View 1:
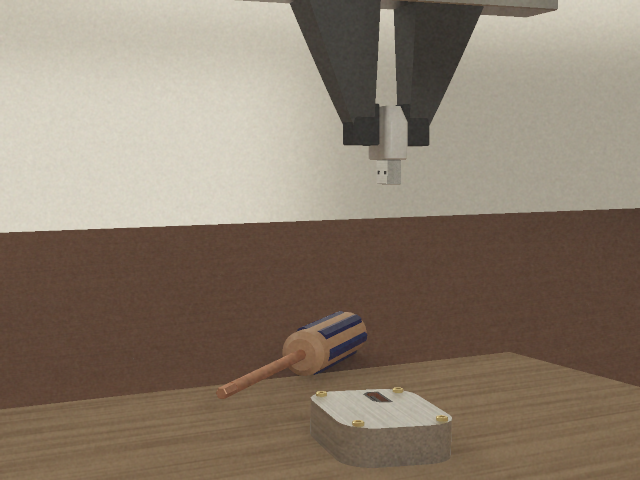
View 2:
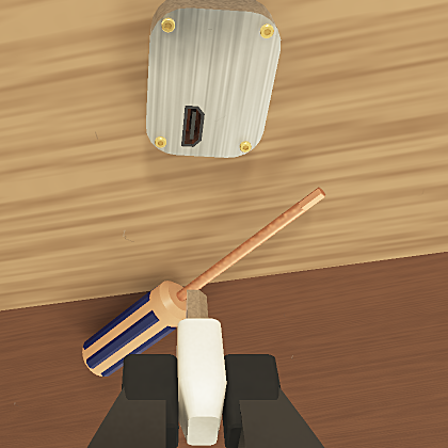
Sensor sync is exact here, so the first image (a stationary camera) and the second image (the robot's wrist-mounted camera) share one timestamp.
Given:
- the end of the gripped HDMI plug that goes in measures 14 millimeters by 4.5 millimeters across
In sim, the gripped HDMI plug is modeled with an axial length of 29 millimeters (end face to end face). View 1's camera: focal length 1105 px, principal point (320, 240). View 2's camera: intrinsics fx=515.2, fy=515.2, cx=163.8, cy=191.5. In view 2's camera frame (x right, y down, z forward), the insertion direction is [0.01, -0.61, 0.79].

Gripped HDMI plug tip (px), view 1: (387, 184)
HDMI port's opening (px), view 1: (376, 397)
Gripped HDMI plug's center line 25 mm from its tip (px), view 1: (387, 116)
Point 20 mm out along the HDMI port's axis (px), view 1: (378, 344)
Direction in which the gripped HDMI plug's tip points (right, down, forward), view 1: [0.00, 1.00, 0.07]
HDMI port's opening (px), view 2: (193, 126)
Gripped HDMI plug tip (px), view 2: (195, 308)
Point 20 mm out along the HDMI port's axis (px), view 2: (195, 158)
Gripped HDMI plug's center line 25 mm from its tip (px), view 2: (201, 413)
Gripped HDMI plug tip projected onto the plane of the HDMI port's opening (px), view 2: (186, 129)
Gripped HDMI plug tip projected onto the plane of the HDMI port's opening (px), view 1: (381, 396)
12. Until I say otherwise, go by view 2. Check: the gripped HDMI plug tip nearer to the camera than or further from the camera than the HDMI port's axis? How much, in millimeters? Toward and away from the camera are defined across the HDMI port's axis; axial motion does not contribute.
Further, 1.0 mm
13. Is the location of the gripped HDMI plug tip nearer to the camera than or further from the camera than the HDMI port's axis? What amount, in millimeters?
Further, 1.0 mm
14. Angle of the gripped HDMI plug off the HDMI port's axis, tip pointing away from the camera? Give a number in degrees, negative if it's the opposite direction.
-2
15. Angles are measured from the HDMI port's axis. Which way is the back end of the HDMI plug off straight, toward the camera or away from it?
Away from the camera, by 2°.
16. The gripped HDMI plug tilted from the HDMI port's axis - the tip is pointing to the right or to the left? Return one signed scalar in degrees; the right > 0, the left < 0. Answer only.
0
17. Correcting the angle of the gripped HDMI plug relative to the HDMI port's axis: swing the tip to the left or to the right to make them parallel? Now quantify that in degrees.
0 deg
